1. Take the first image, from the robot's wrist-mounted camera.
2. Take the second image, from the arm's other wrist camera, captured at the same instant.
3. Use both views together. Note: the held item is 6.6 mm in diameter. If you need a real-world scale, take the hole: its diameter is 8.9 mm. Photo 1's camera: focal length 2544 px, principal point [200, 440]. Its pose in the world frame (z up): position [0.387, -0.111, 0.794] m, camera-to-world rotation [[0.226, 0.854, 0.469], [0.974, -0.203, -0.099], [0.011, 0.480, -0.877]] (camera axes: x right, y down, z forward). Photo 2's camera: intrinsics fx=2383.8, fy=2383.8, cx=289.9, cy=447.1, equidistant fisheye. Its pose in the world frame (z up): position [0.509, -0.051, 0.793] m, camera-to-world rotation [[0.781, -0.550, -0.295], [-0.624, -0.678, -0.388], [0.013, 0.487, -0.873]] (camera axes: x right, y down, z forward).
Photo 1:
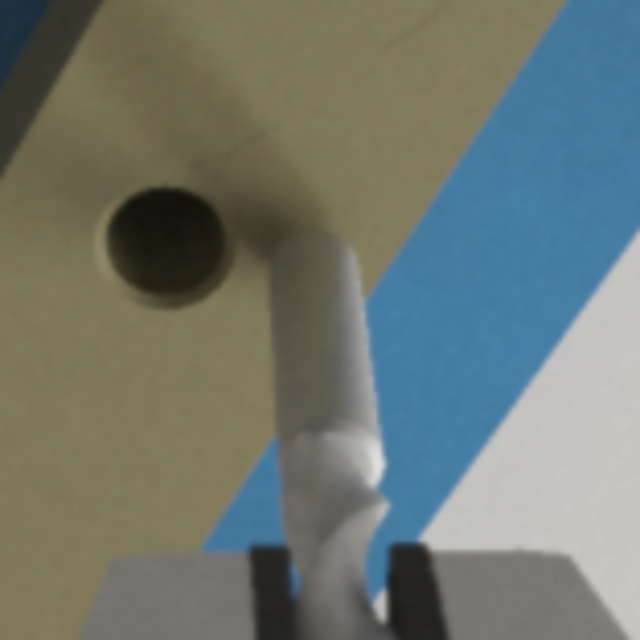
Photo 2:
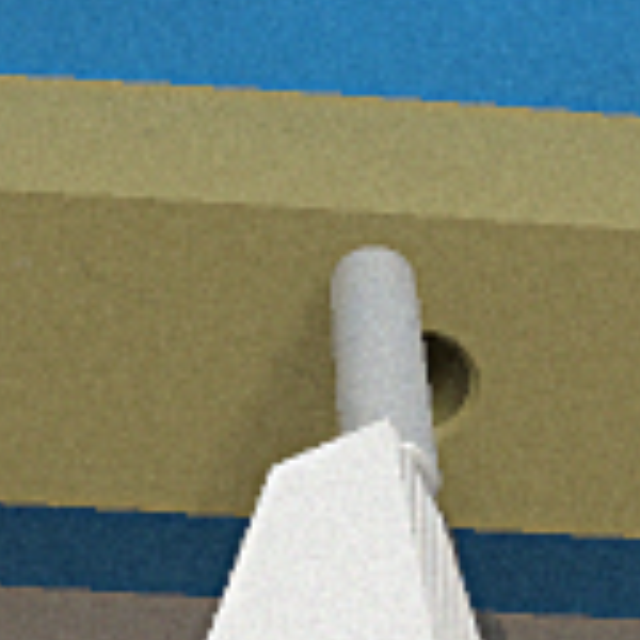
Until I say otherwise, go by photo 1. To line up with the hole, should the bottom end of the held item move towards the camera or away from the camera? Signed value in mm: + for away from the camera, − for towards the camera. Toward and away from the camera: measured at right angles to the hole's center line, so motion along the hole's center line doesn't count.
-1.7
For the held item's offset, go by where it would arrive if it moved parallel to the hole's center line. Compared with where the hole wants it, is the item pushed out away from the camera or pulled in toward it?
Pushed out
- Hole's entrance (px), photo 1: [165, 246]
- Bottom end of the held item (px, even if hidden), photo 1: [312, 266]
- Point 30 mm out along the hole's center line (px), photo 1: [164, 440]
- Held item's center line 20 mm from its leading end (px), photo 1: [323, 388]
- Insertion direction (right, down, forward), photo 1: [-0.01, -0.48, 0.88]
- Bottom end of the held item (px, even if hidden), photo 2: [372, 281]
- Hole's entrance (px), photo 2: [416, 387]
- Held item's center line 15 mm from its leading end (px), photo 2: [380, 372]
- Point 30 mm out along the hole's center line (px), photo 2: [441, 586]
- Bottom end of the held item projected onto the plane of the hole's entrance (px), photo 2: [371, 273]
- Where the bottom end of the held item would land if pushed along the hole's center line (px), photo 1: [311, 257]
